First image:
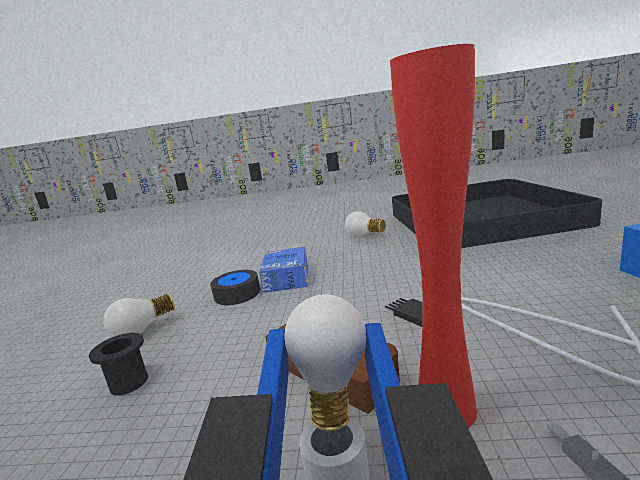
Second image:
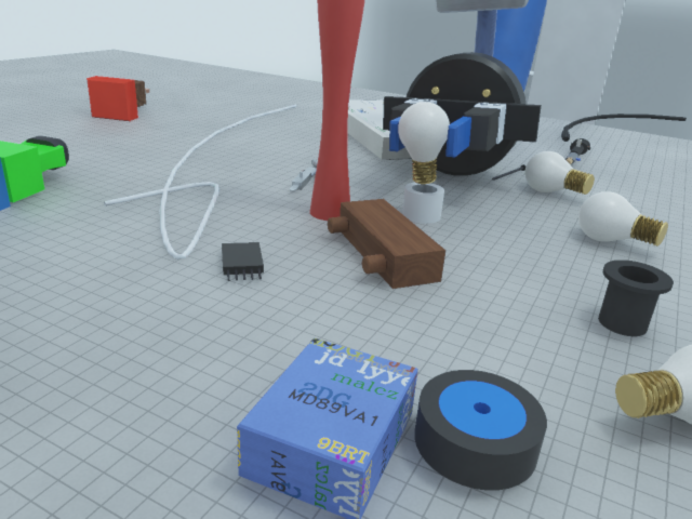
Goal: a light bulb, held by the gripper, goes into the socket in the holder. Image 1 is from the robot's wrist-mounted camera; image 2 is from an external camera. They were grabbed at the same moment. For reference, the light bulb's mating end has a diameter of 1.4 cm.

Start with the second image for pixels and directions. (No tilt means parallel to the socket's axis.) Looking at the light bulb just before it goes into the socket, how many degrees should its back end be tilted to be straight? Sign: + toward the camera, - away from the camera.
-8.4°
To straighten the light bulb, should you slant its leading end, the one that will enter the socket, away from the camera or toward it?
toward
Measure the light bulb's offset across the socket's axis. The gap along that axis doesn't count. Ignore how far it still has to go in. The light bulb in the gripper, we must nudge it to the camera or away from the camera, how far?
Away from the camera, 2 mm.
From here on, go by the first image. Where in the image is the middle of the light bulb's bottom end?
[330, 419]
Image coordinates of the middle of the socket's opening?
[331, 437]
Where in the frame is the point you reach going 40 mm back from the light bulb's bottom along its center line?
[323, 309]
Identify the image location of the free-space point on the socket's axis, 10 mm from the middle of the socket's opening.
[328, 415]
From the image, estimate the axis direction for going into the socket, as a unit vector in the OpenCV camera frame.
[0.14, 0.95, 0.30]
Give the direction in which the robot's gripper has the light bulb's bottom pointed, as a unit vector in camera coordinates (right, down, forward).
[0.06, 0.99, 0.13]
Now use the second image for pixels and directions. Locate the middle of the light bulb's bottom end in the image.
[424, 179]
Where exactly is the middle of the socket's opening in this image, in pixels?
[424, 188]
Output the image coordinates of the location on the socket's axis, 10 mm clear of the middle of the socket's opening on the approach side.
[426, 172]
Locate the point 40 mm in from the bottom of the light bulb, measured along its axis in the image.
[423, 112]
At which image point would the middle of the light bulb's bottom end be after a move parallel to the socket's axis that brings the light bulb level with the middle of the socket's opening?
[423, 189]
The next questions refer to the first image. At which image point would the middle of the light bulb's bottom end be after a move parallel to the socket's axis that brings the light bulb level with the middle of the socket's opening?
[332, 433]
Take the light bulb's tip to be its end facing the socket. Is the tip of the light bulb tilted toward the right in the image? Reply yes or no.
no
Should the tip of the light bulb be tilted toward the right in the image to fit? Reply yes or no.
yes
